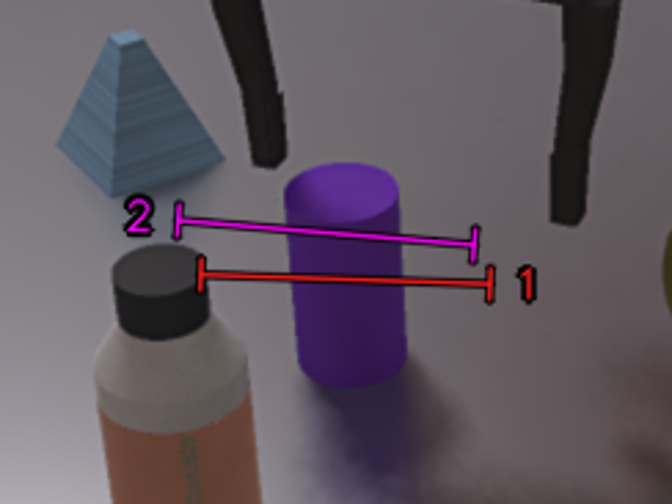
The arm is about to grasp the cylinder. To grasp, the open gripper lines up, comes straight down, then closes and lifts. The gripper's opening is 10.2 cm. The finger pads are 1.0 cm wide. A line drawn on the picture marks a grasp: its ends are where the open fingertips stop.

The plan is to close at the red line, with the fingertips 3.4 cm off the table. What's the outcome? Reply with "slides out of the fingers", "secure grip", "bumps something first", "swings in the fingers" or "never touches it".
secure grip
